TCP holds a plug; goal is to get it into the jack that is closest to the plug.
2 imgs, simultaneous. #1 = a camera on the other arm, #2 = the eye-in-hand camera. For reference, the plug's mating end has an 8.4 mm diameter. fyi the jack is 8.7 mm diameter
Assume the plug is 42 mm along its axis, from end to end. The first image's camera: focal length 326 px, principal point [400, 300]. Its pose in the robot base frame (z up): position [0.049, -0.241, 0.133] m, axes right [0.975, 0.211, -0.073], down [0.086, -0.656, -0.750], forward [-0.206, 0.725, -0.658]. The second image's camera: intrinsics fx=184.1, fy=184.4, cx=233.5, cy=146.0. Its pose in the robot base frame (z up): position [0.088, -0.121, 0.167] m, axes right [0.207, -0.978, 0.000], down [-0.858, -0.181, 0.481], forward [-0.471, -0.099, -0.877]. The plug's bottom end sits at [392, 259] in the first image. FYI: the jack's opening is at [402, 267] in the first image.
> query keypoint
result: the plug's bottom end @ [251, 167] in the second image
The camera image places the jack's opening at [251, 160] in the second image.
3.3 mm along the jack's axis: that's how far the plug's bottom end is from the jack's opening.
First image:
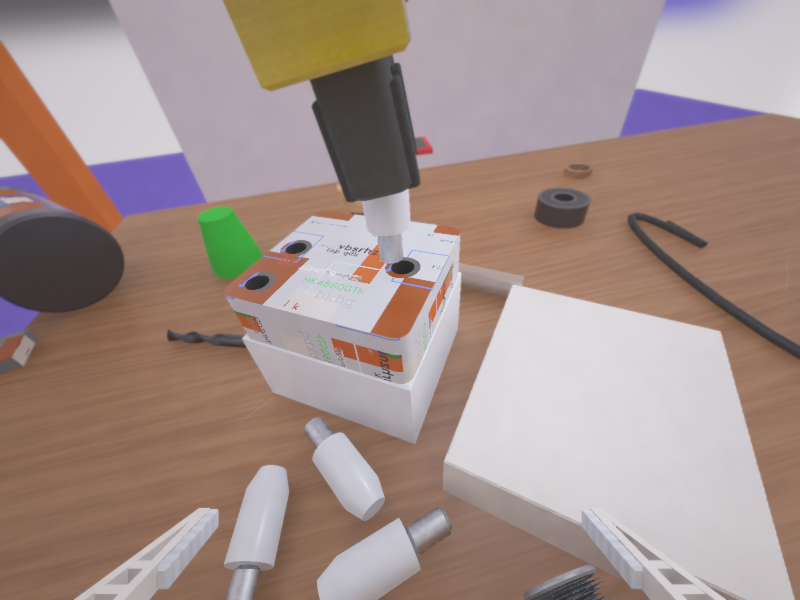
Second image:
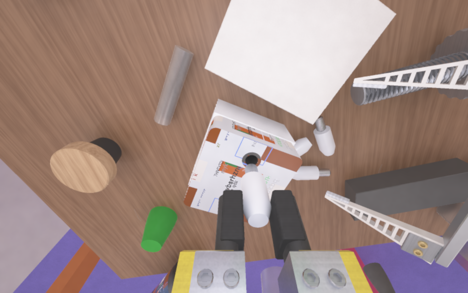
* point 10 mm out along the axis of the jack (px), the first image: [400, 243]
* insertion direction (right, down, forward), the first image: [0.07, 0.75, 0.66]
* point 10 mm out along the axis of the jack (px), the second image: [252, 169]
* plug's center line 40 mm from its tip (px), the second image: [257, 216]
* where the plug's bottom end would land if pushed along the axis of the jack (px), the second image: [250, 165]
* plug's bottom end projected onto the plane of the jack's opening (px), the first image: [392, 267]

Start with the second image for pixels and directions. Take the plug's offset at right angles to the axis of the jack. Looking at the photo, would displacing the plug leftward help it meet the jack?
No

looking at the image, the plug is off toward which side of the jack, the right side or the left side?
the left side

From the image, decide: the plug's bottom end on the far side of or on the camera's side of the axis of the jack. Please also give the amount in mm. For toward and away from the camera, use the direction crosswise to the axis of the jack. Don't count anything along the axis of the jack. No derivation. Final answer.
far side, 3.5 mm

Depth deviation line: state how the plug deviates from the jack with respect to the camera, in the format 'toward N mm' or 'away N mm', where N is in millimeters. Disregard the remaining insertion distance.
away 3.5 mm

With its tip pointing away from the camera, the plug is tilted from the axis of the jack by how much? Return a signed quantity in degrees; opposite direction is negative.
0

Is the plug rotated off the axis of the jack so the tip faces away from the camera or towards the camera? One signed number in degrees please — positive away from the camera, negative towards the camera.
0
